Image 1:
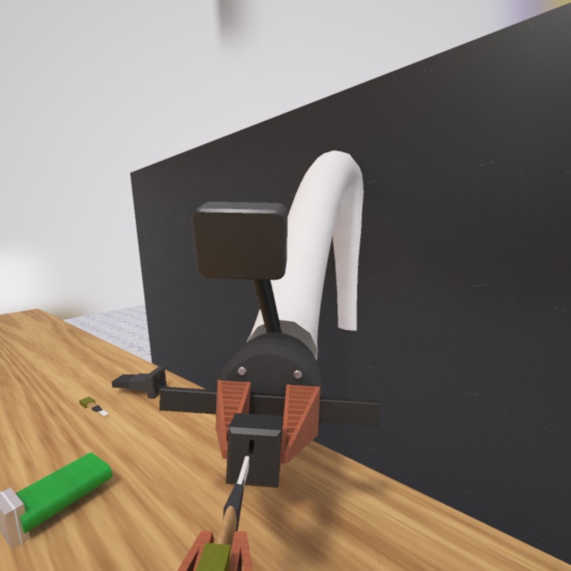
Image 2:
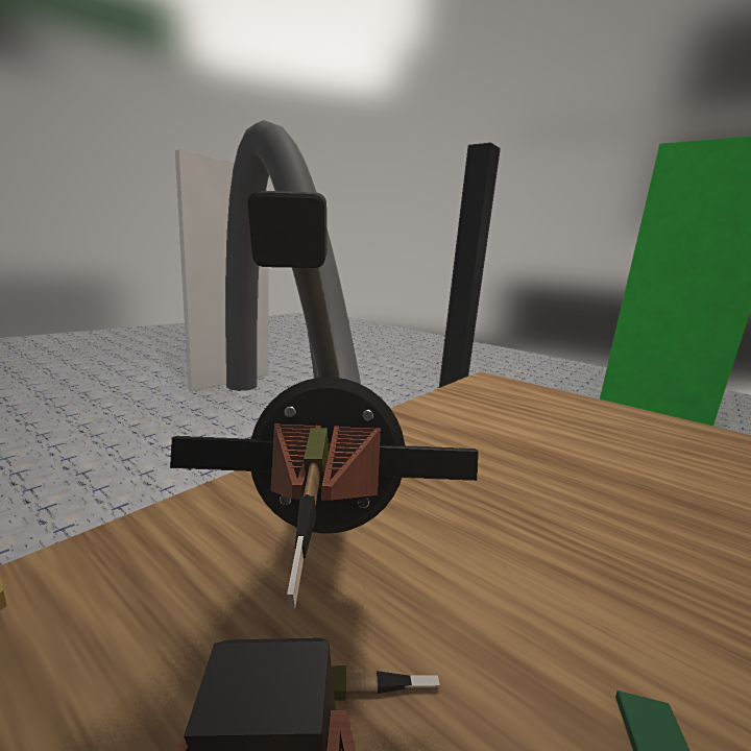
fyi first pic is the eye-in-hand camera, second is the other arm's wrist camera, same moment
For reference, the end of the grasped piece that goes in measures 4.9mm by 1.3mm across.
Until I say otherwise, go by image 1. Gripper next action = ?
It's lined up and straight, so guide it straight in.
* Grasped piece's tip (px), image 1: (246, 462)
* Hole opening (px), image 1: (251, 447)
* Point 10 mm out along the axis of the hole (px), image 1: (247, 460)
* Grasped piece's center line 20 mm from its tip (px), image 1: (236, 499)
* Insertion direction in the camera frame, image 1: [0.04, 0.01, 1.00]
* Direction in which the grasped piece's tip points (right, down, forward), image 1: [0.04, 0.01, 1.00]
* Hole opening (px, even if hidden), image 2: (281, 654)
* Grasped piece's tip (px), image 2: (291, 601)
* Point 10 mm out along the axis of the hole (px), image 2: (289, 607)
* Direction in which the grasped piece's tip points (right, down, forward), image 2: [0.01, 0.43, -0.90]
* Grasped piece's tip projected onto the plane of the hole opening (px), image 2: (281, 654)
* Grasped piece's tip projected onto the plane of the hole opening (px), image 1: (251, 447)
